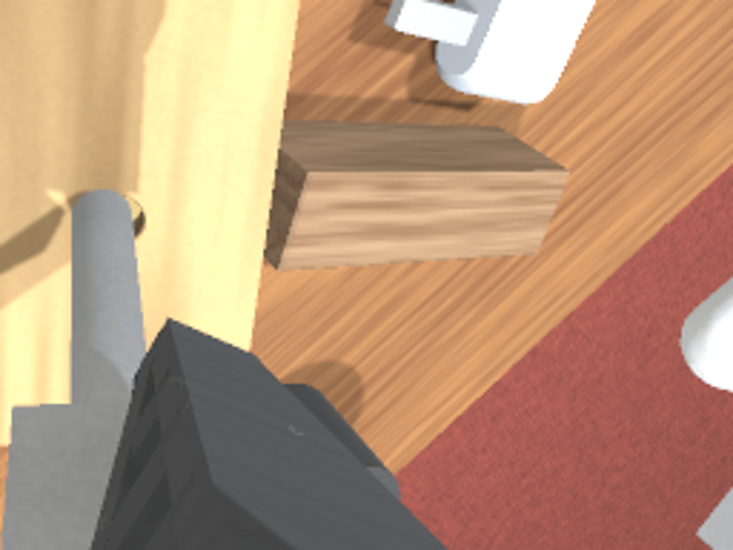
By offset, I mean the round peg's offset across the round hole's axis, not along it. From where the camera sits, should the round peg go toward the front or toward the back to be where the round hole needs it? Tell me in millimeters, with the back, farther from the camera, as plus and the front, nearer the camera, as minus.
+2.1 mm

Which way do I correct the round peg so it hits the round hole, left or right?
right

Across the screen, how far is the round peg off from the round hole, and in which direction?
1.5 mm to the left

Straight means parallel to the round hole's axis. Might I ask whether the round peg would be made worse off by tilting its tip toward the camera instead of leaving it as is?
No
